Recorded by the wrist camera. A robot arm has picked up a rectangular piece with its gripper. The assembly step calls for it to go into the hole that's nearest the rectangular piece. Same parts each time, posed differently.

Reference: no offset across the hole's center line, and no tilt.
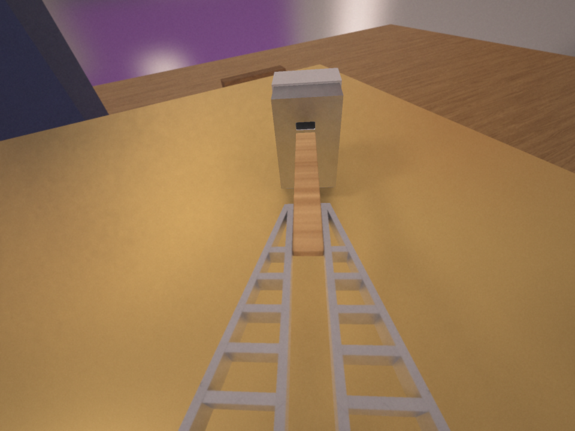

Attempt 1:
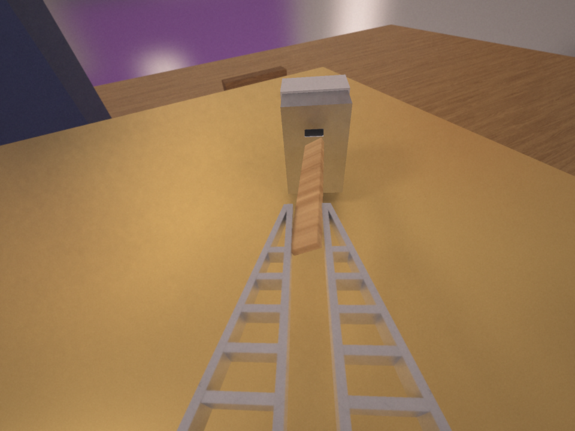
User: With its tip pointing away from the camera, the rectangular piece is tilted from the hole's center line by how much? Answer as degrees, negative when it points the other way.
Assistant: 6
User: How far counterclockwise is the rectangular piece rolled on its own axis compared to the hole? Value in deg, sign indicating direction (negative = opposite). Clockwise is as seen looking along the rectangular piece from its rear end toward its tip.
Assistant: 27
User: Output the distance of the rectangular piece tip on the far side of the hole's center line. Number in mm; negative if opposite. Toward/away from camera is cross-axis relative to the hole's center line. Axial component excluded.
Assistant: 1.7
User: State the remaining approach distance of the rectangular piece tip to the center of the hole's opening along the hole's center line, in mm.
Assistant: 11.4 mm

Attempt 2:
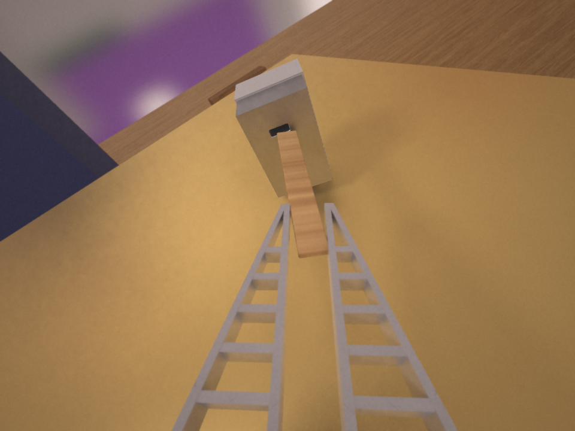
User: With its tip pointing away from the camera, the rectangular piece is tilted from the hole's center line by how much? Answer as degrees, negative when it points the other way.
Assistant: 0
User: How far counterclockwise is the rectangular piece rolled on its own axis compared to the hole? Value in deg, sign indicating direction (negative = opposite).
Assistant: -15
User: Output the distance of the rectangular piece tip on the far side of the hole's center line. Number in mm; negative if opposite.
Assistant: 1.9
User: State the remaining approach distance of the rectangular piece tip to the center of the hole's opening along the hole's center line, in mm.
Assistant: 3.1 mm

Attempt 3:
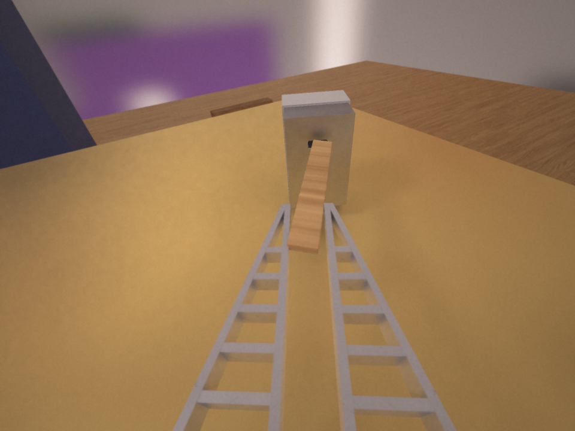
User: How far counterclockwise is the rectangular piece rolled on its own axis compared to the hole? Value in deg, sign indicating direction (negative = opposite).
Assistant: -6
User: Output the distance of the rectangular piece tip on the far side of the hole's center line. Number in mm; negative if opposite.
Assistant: -2.4
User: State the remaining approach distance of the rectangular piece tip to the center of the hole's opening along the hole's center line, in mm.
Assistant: 6.3 mm

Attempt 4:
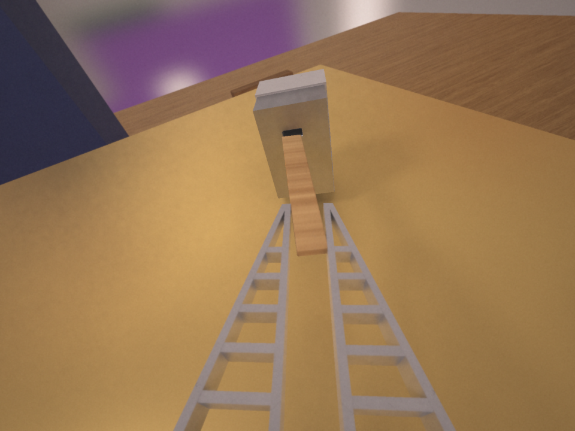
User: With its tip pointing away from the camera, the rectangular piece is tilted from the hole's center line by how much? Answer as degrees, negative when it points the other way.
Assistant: 2
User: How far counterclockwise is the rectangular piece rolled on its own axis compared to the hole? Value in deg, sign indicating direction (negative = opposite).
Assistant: -7
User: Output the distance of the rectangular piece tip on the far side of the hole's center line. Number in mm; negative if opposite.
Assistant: 1.6
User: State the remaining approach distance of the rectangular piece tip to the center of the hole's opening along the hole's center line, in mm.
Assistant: 3.6 mm
